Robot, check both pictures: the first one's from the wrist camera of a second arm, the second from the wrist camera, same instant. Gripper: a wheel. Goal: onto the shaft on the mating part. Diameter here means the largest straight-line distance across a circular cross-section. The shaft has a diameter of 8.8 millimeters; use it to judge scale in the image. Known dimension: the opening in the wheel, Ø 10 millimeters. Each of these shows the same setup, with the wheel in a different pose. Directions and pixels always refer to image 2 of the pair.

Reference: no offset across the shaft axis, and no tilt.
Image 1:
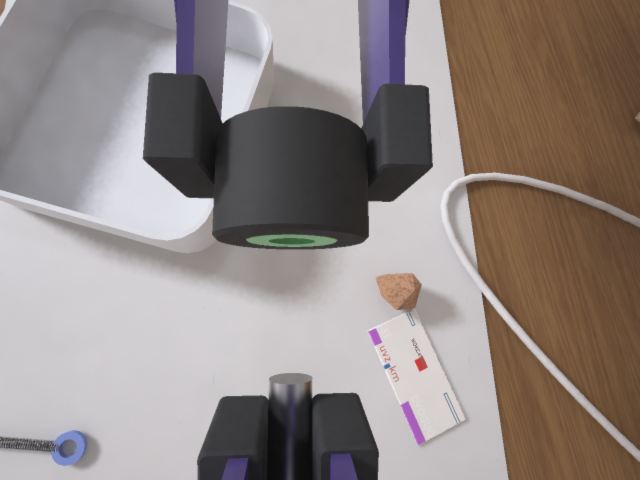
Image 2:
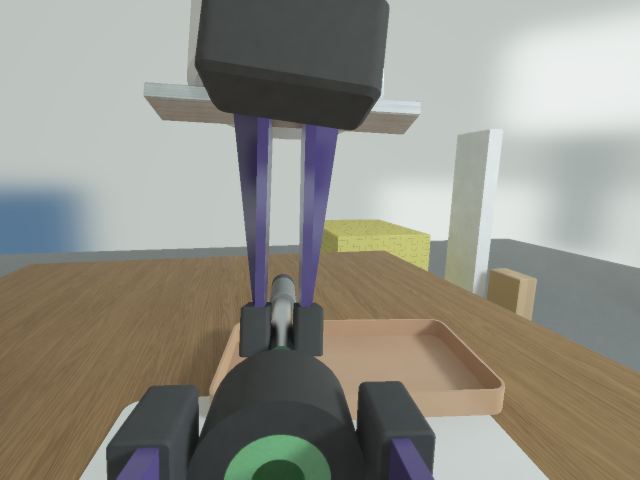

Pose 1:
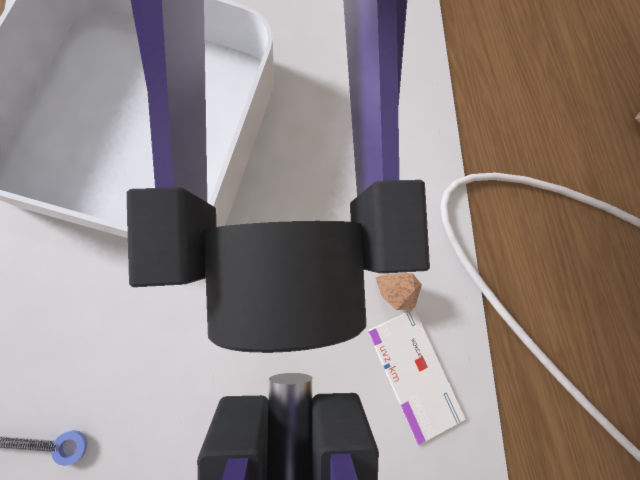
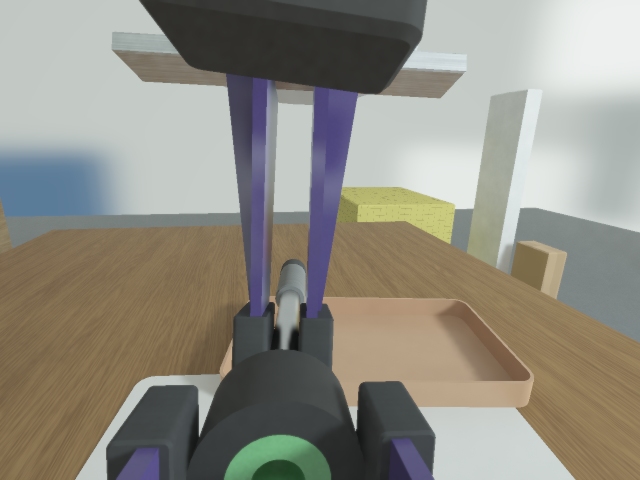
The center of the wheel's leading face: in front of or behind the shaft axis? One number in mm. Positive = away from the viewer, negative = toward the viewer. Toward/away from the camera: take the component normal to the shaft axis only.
2.0

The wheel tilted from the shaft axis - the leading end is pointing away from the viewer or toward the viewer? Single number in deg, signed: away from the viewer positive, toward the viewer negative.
6
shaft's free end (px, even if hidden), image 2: (280, 381)
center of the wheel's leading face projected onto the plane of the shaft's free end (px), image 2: (282, 387)
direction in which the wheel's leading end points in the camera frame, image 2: [-0.10, -0.12, 0.99]

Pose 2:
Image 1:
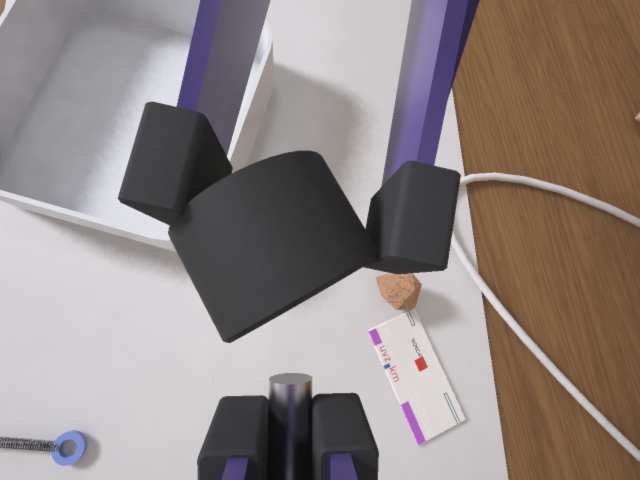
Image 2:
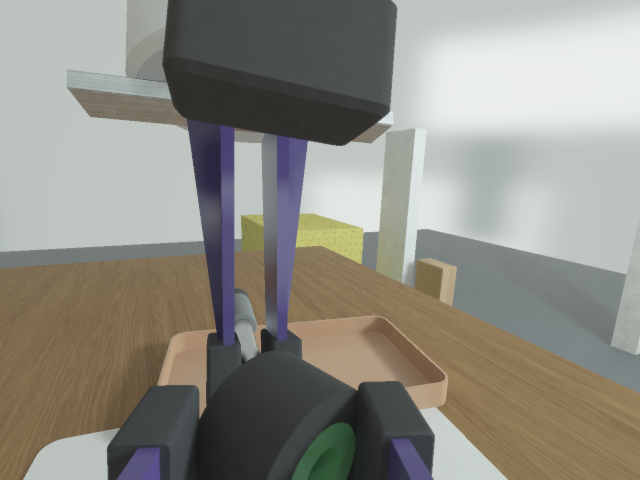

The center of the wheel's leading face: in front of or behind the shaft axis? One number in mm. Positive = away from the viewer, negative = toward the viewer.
-7.5

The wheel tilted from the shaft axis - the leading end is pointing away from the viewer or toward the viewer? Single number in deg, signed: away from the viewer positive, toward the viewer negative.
-8
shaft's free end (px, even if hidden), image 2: (258, 404)
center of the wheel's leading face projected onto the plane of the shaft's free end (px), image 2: (249, 381)
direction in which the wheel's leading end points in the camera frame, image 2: [-0.73, -0.15, 0.67]

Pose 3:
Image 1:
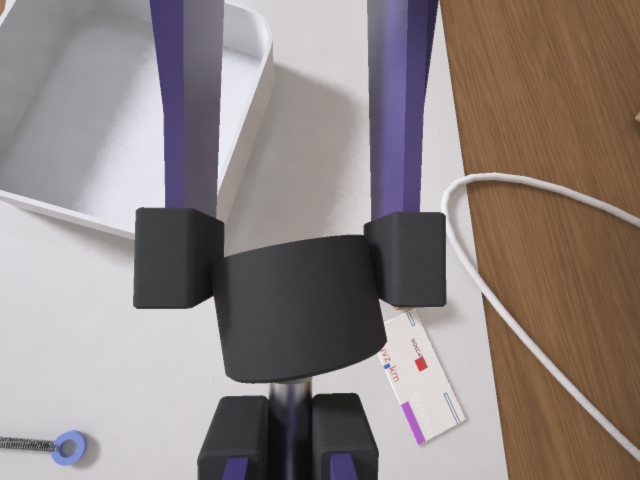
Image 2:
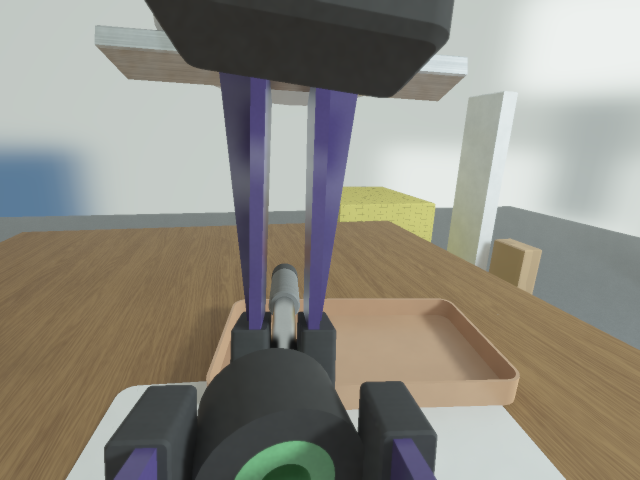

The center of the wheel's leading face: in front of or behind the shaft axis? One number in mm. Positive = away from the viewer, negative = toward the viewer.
-0.3
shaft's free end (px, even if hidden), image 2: (283, 397)
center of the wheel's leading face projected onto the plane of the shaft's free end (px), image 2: (269, 396)
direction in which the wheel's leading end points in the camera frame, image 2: [-0.28, -0.21, 0.94]

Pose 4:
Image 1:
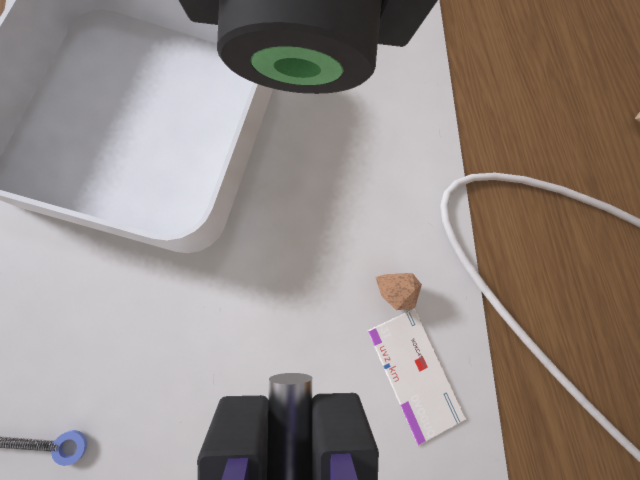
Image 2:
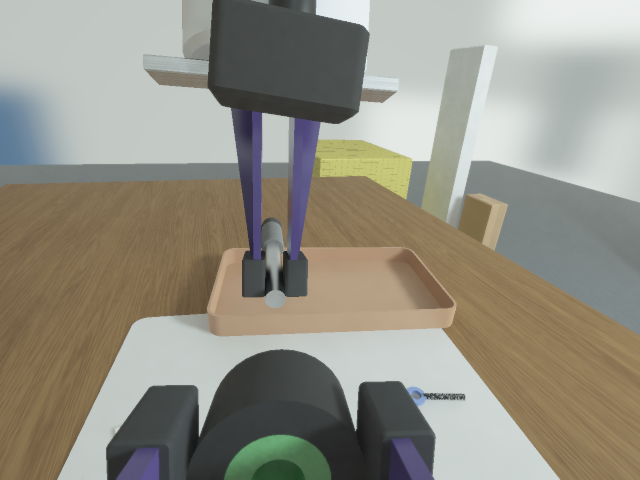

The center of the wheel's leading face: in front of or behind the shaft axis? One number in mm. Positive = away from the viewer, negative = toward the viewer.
-6.0

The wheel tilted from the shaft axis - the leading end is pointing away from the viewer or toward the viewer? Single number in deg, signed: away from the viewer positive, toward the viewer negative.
14
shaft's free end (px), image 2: (275, 299)
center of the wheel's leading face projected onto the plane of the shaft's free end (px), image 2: (273, 286)
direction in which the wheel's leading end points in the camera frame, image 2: [-0.10, -0.12, 0.99]
